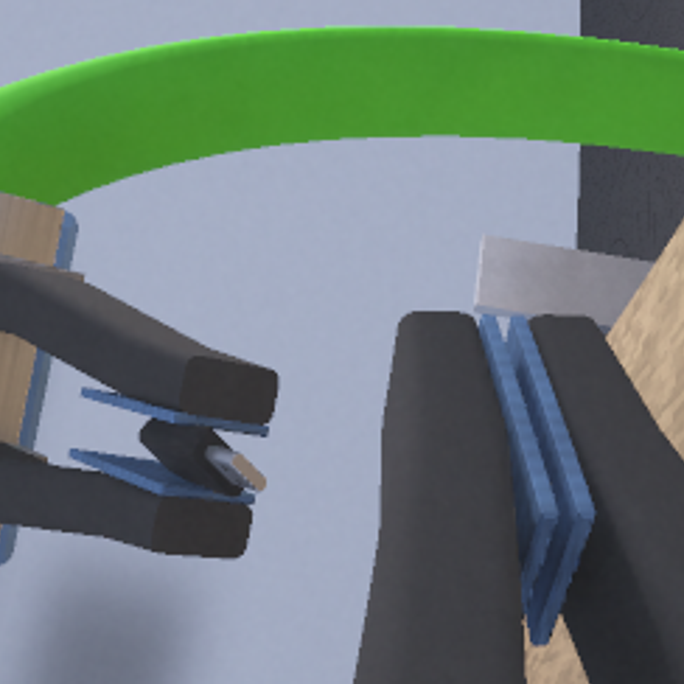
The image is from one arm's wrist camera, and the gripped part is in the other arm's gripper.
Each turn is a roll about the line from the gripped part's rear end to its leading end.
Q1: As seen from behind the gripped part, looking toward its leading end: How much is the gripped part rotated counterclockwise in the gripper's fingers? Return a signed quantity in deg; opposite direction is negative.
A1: 31
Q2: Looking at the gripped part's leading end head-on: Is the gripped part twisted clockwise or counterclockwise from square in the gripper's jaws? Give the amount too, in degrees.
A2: 31° clockwise
